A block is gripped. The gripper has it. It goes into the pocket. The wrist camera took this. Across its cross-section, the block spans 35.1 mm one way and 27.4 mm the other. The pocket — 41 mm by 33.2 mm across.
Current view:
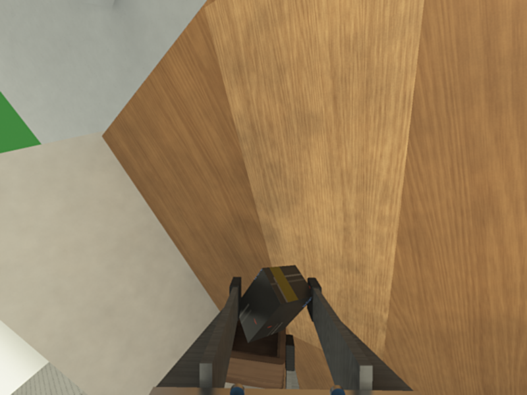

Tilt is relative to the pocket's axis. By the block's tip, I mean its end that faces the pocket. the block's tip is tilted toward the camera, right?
no
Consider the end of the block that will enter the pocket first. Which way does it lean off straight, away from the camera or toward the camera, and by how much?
Away from the camera, 5°
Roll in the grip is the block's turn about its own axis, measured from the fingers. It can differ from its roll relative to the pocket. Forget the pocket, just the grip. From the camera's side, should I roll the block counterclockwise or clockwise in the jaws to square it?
clockwise
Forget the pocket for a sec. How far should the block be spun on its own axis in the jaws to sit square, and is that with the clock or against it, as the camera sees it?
30 degrees with the clock
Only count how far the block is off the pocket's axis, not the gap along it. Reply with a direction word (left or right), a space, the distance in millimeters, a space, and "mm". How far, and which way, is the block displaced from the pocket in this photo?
right 4.8 mm
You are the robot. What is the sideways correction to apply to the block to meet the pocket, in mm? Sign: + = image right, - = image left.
-4.8 mm
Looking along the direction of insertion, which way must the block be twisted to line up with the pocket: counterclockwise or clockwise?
clockwise
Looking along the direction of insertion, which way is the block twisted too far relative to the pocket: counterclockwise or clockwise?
counterclockwise
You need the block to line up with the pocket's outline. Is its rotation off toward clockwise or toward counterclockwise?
It's off toward counterclockwise.
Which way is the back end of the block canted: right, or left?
It's canted right.
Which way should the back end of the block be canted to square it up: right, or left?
It should be canted left.
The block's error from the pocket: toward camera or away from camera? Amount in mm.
Away from camera, 1.3 mm.
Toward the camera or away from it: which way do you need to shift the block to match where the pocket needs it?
Toward
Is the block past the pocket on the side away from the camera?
Yes
